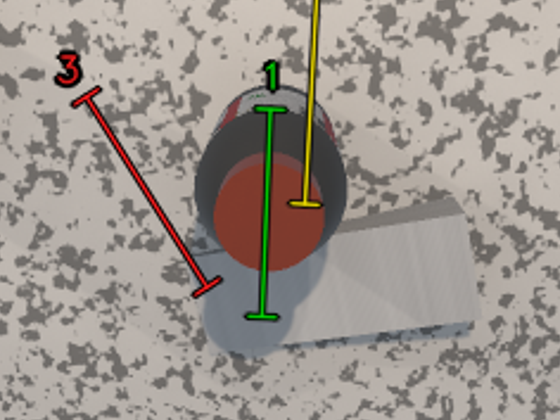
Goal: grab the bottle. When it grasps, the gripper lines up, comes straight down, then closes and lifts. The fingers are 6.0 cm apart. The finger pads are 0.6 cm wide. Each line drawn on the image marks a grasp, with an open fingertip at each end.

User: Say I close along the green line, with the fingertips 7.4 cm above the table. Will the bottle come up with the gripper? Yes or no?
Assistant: Yes
